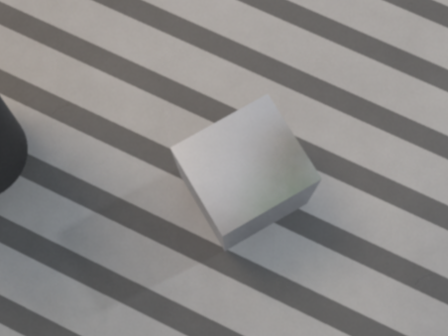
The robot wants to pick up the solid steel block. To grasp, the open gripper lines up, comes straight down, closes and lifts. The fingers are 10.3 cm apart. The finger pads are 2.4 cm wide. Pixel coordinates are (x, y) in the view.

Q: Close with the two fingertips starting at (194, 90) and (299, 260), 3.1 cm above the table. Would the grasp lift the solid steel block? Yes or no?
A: Yes
